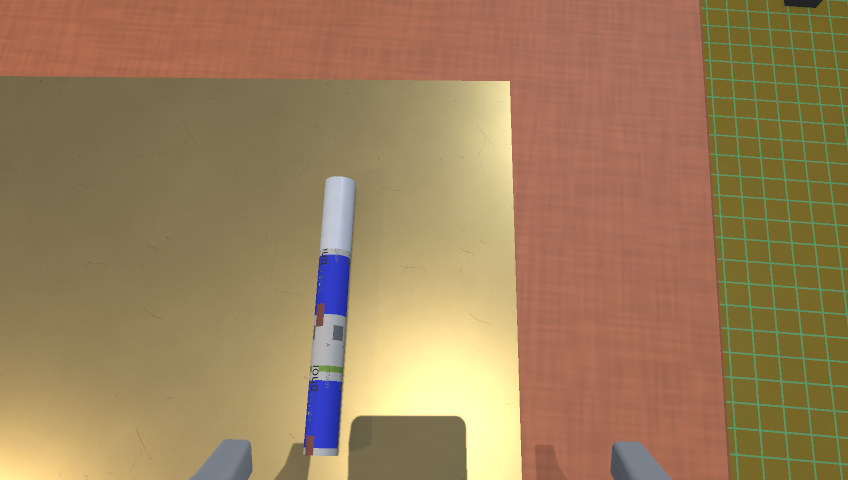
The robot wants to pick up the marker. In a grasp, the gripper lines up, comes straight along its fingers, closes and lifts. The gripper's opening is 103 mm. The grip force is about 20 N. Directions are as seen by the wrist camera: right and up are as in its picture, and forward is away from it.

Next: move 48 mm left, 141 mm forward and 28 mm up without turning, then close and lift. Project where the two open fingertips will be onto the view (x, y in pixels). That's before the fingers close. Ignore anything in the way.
(234, 306) and (435, 307)

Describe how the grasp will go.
It's held firmly, and lifts cleanly.

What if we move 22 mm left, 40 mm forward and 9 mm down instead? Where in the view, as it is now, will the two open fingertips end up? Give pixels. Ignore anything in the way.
(222, 443) and (514, 445)
